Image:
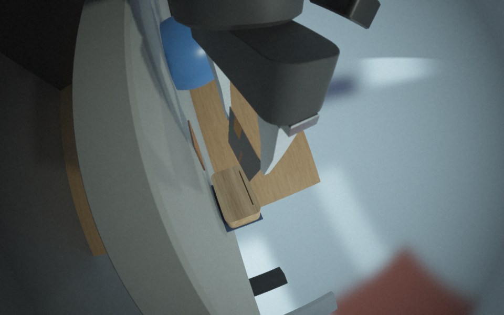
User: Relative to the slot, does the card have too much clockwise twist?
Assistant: No.

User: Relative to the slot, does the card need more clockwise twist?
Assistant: Yes.

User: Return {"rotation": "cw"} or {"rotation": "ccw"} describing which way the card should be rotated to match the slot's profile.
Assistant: {"rotation": "cw"}

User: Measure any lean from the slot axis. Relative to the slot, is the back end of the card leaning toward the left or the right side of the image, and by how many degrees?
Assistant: Toward the right side, 6 degrees

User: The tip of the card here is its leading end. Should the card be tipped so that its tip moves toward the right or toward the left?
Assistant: Its tip should move toward the right.

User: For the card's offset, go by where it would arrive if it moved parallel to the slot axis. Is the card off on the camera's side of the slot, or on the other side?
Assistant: the other side

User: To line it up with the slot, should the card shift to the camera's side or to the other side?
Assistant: the camera's side

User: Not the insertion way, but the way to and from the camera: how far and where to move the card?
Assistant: 13 mm closer to the camera

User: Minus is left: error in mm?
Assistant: -5 mm

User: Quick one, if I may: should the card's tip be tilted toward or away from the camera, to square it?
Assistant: Toward
